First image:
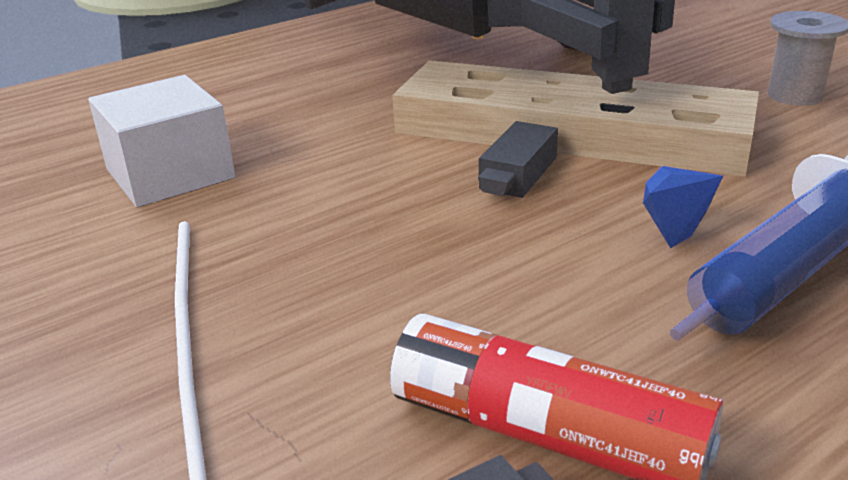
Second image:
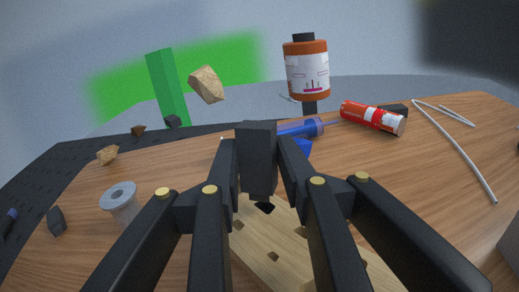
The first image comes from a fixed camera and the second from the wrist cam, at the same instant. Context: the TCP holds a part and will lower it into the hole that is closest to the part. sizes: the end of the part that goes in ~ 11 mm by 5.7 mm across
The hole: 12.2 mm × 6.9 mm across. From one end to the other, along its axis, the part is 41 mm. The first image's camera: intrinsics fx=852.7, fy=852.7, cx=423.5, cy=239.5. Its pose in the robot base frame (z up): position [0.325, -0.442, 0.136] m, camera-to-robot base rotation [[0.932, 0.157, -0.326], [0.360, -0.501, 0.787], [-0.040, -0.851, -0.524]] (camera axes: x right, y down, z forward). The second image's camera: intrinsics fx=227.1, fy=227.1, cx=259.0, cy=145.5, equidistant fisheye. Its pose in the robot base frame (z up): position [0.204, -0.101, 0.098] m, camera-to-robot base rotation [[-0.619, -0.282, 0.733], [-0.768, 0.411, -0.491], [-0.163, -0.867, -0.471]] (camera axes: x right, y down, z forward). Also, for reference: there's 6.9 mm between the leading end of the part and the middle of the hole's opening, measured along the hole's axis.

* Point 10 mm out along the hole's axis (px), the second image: (262, 192)
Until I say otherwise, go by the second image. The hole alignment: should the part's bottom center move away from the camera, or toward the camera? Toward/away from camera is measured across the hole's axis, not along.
Away
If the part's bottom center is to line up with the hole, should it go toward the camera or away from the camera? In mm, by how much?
Away, 0.9 mm
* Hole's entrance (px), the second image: (265, 206)
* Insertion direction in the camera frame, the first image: [0.04, 0.85, 0.52]
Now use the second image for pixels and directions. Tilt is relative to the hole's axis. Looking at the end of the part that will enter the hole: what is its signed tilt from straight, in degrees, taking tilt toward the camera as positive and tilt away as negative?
4°
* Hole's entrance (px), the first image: (616, 108)
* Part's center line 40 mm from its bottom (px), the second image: (256, 125)
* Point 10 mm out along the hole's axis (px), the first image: (618, 82)
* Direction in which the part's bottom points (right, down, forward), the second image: [0.05, 0.92, 0.40]
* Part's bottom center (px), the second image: (260, 198)
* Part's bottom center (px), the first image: (618, 88)
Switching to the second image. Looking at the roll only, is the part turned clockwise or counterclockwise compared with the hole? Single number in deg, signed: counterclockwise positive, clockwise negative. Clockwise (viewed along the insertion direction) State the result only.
35
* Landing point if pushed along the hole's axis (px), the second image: (262, 207)
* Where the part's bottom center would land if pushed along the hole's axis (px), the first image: (617, 106)
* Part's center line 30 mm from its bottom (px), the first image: (623, 10)
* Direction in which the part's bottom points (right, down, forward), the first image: [0.09, 0.77, 0.63]
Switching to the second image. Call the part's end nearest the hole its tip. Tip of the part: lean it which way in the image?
Right
